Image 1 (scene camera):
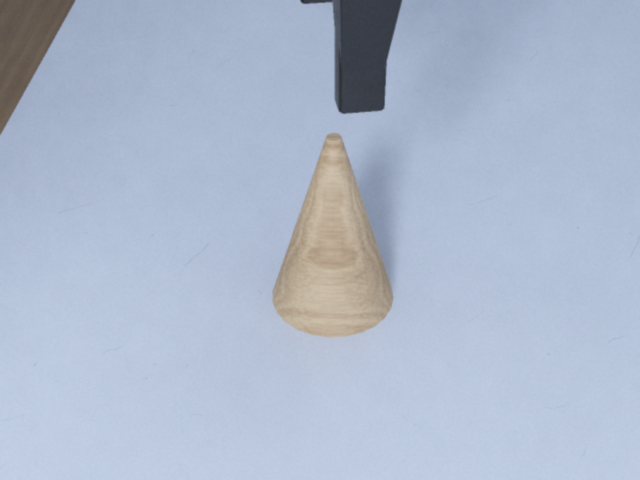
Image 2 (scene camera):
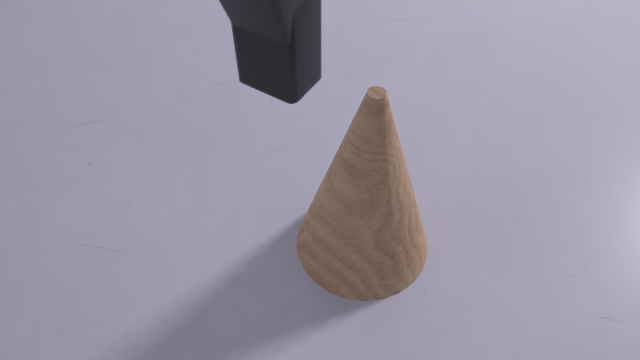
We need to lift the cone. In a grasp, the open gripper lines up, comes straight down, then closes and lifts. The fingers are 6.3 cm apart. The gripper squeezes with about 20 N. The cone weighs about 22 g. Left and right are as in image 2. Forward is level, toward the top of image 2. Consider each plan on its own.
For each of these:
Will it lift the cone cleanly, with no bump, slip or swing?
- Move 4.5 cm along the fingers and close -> Yes.
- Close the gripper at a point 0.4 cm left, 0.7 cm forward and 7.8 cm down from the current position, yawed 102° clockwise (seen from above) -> Yes.
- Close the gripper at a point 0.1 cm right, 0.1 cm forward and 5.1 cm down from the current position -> Yes.
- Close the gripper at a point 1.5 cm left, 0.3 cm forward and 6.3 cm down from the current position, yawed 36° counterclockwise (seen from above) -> No.
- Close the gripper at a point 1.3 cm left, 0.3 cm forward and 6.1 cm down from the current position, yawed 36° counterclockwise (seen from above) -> No.
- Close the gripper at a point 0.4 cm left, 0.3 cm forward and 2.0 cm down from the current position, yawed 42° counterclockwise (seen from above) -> No.
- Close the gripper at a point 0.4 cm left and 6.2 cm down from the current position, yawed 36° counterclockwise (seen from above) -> Yes.
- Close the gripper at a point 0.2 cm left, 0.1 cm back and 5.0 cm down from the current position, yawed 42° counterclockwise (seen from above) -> Yes.
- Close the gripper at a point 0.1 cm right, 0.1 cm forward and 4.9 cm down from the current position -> Yes.
